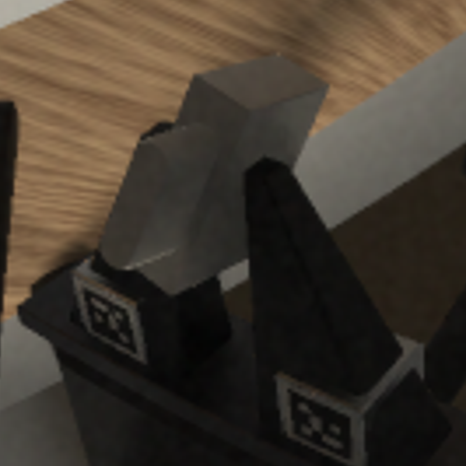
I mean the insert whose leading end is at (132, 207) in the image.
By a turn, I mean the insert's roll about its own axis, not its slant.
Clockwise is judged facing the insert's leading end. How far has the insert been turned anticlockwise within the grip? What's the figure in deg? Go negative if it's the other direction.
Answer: -16.1
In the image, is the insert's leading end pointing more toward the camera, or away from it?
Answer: toward
